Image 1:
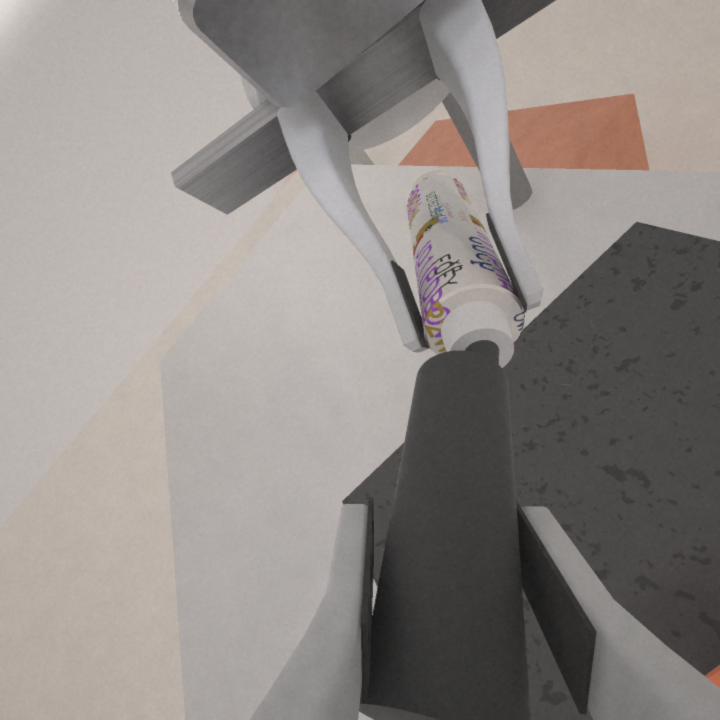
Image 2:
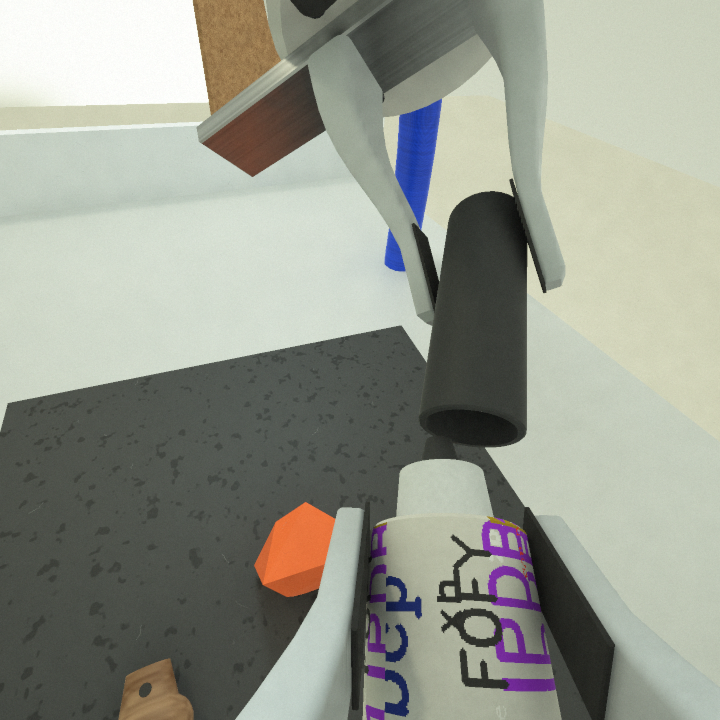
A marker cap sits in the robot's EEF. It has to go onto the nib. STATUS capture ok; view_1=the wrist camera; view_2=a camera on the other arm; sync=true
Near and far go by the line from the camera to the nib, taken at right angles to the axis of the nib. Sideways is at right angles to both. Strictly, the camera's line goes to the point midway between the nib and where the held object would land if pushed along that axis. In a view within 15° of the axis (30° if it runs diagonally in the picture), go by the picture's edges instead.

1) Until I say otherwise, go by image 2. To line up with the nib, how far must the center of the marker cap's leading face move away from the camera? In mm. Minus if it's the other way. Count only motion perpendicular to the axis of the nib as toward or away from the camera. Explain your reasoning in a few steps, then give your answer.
Image 2: leading end at (470, 429), nib at (438, 441)
Image 1: leading end at (460, 383), nib at (486, 372)
Let g be the gap along the axis, d the offset away from image 2's camera, and s the offset to the right in image 2
s ≈ 5.5 mm
In image 2 it looks 1.9 mm out along the axis: 0.91 g - 0.41 d + 0.02 s = 1.9
In image 1 it looks 0.9 mm out along the axis: 0.71 g + 0.7 d - 0.05 s = 0.9
Solving: g = 1.9 mm, d = -0.2 mm
Answer: 0.2

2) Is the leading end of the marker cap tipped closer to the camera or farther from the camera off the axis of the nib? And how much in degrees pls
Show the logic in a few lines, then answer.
Leading end at (470, 429)
50 mm back along its center line: (485, 231)
If it were straight, that would be at (446, 245)
The difference has a component of 10.4 px closer to the camera
At about 3.41 px/mm, that's 10.4 / 3.41 = 3.0 mm
Its back end leans asin(3.0 / 50) = 3° that way, so its leading end points farther from the camera
Answer: 3° farther

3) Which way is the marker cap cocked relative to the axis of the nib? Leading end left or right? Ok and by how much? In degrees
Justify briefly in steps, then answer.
Leading end at (470, 429)
50 mm back along its center line: (485, 231)
If it were straight, that would be at (446, 245)
The difference has a component of 39.3 px right
At about 4.3 px/mm, that's 39.3 / 4.3 = 9.1 mm
Its back end leans asin(9.1 / 50) = 10° that way, so its leading end points left
Answer: 10° left
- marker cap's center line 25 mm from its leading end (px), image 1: (453, 495)
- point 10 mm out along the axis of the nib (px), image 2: (434, 391)
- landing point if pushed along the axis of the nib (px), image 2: (471, 438)
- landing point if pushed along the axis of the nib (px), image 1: (459, 377)
